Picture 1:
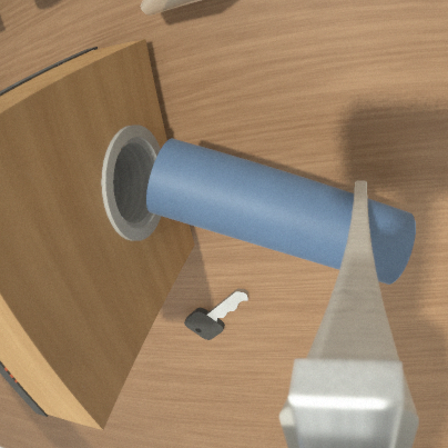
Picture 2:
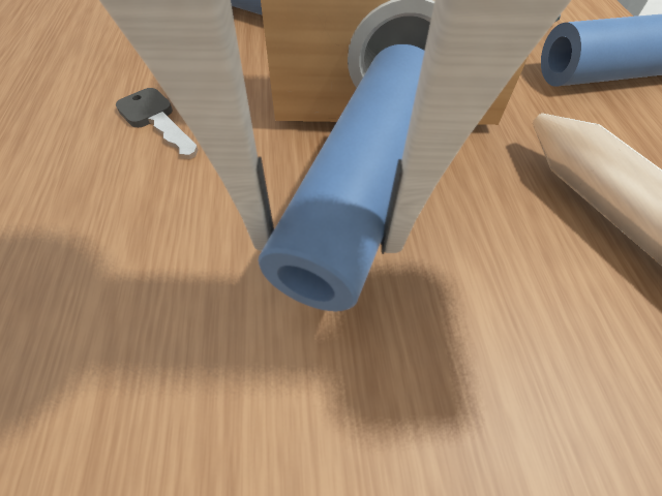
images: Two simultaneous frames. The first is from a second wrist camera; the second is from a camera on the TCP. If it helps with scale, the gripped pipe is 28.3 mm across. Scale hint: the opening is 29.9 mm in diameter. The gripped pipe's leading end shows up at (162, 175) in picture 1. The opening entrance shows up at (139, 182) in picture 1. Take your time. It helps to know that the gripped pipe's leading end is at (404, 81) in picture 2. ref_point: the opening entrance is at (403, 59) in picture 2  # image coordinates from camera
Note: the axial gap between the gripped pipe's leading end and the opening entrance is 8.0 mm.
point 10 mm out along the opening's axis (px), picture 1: (162, 181)
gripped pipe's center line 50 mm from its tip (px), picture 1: (291, 214)
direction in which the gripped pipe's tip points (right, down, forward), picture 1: [-0.95, -0.29, -0.13]
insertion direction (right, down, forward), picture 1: [-0.99, -0.03, 0.12]
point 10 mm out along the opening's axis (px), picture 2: (406, 74)
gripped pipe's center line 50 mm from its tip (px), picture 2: (360, 171)
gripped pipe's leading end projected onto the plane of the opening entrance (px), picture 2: (402, 69)
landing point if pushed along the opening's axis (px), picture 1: (144, 176)
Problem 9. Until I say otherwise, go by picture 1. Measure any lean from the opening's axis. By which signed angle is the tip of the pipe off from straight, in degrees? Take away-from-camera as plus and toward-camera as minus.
-12°
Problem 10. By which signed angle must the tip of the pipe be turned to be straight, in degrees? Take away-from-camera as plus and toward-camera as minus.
+12°
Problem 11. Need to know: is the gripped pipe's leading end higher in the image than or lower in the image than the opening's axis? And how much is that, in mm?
higher, 2.2 mm
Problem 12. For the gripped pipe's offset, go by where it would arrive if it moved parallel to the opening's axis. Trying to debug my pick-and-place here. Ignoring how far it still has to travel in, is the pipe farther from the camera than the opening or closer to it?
Farther
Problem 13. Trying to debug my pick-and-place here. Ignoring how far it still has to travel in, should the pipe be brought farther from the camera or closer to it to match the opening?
Closer
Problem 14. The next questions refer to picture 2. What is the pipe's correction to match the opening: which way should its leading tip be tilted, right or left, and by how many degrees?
Left, 21 degrees
